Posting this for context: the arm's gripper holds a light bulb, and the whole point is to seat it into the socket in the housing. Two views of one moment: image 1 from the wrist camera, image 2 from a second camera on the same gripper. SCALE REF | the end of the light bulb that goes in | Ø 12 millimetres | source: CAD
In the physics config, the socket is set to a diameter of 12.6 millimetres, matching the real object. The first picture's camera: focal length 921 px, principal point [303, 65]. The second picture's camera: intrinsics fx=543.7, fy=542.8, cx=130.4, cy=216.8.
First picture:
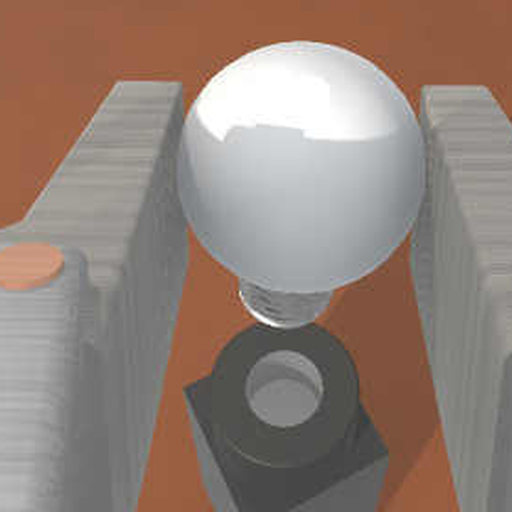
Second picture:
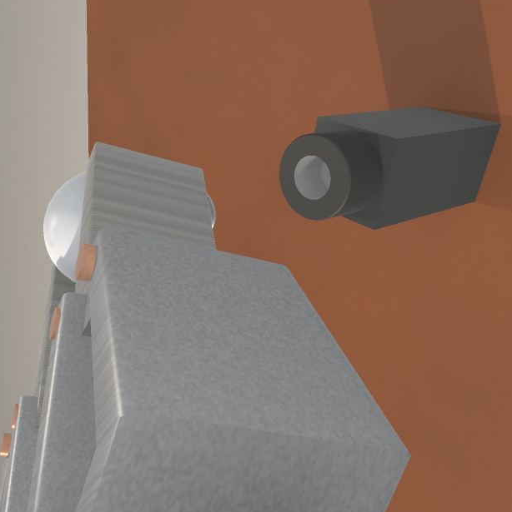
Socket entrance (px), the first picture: [284, 387]
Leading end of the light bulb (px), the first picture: [285, 285]
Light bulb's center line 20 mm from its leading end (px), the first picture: [296, 201]
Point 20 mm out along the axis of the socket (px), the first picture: [284, 335]
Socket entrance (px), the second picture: [311, 177]
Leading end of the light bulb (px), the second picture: [199, 212]
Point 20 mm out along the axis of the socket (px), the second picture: [261, 186]
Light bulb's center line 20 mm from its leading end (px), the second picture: [131, 224]
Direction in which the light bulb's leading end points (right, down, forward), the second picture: [0.81, -0.13, 0.57]
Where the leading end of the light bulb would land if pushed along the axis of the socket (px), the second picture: [321, 188]
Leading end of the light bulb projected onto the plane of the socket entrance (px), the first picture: [285, 414]

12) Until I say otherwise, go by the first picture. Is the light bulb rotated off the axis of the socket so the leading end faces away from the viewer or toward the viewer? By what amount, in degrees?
1 degree away

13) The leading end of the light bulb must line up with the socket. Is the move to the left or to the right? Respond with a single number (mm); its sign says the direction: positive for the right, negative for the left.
-0.2

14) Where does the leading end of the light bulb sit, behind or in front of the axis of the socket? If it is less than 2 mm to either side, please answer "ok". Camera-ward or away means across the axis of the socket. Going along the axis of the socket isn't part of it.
In front

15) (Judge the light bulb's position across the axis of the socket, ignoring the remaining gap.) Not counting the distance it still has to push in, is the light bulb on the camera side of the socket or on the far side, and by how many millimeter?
On the camera side, 4.3 mm.

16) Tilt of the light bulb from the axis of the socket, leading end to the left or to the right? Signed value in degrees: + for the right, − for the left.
-3

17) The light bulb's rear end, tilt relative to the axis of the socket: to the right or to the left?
Right
